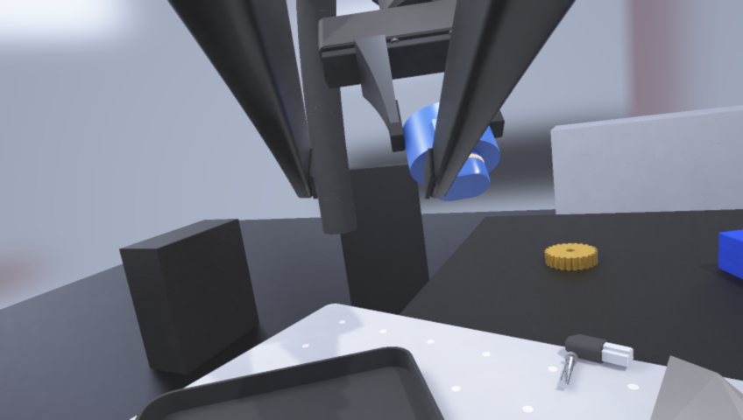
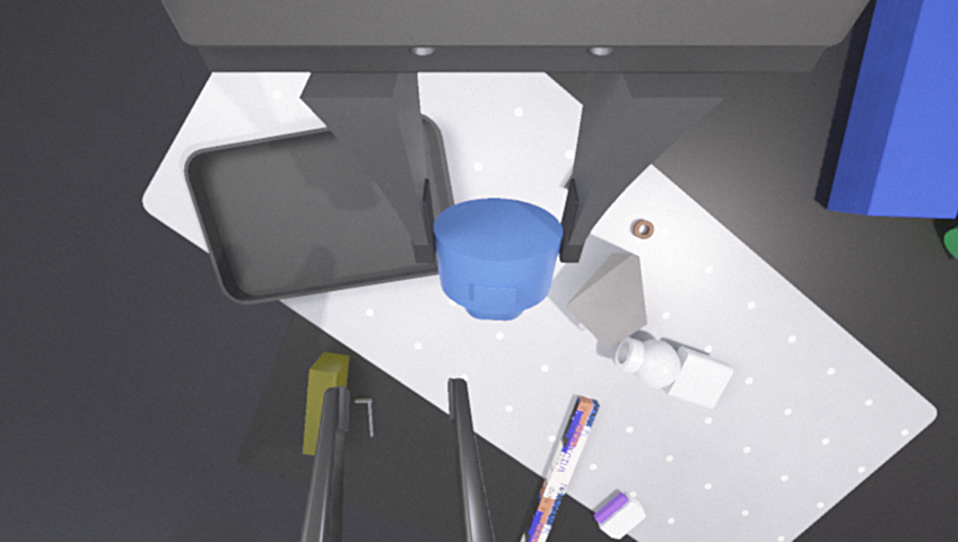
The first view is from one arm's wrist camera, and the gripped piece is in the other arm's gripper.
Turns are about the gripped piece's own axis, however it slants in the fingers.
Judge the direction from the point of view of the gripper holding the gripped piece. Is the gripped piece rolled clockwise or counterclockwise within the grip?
clockwise
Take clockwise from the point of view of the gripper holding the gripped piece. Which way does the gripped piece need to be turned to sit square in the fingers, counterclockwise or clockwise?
counterclockwise
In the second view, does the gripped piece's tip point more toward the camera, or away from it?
away
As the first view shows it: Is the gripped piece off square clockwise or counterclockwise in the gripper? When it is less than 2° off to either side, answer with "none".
counterclockwise
